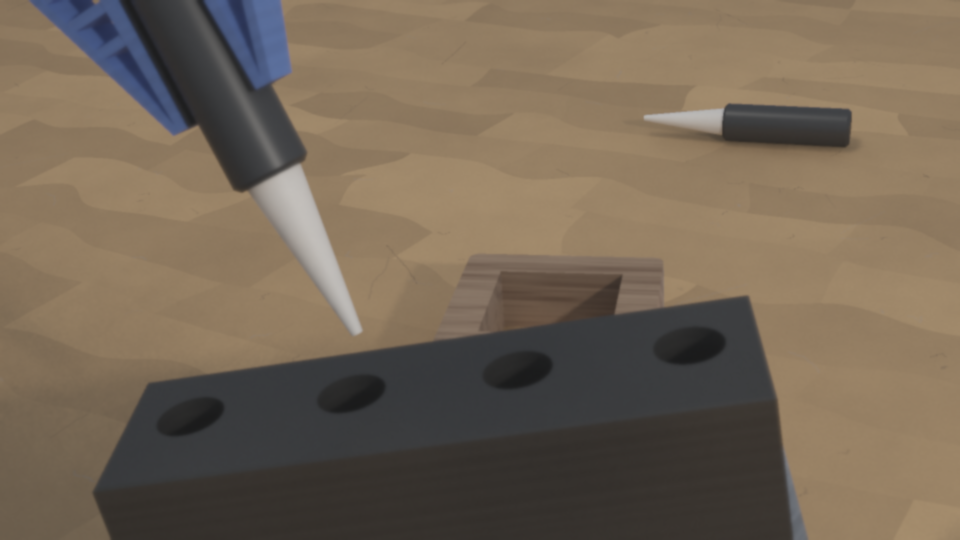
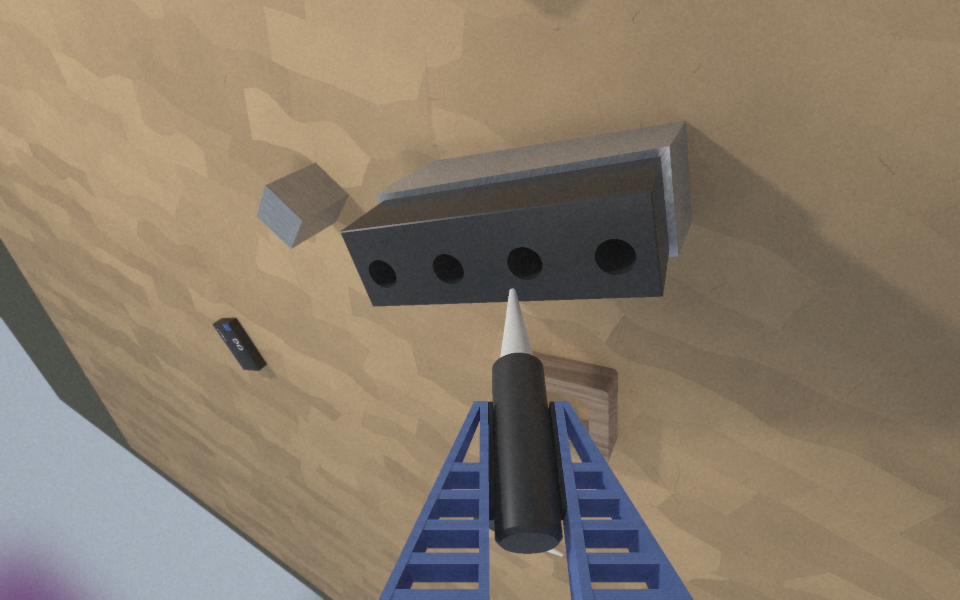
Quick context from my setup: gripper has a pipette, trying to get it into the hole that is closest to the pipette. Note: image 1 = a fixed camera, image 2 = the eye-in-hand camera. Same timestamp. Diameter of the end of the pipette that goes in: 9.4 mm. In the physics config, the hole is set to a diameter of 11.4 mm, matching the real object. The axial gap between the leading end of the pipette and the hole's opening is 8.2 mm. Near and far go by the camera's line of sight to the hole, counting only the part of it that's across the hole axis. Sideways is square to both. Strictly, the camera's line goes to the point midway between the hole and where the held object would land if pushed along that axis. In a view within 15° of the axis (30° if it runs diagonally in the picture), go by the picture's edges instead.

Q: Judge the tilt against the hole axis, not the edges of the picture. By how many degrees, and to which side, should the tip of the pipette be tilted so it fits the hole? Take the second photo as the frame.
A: 23° to the right
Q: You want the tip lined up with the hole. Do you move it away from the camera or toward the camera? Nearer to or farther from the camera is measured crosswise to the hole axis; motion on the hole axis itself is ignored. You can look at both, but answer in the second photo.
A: toward
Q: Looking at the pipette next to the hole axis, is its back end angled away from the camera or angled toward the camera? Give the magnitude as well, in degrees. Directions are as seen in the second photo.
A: 0°
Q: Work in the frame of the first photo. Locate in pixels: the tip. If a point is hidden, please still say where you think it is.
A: (357, 333)
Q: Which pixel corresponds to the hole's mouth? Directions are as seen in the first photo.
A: (351, 393)
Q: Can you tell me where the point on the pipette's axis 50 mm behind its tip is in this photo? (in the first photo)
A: (207, 53)
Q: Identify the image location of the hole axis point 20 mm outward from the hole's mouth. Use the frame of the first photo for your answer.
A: (321, 284)
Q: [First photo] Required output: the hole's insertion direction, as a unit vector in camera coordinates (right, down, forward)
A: [0.19, 0.88, 0.44]
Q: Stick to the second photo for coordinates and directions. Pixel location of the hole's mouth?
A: (524, 263)
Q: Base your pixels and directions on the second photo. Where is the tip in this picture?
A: (512, 290)
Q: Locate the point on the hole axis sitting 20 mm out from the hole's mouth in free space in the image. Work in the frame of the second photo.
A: (503, 298)
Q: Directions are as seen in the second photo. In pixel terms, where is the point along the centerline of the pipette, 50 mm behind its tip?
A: (522, 443)
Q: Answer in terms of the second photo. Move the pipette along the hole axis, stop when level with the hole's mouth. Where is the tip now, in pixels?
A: (520, 277)
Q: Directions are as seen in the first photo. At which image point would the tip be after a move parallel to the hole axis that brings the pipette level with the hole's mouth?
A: (368, 376)
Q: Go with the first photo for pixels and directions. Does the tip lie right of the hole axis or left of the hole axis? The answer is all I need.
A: right
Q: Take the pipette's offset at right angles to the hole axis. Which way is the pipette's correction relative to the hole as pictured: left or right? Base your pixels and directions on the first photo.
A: Left
